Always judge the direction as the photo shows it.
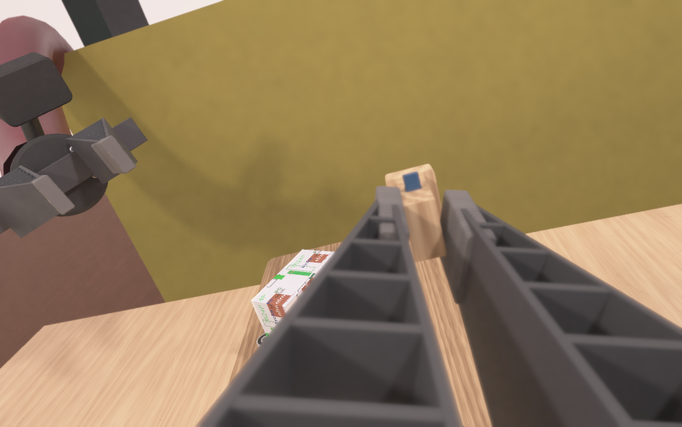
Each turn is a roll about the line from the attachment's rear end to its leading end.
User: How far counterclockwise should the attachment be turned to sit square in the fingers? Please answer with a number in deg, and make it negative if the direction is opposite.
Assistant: -18
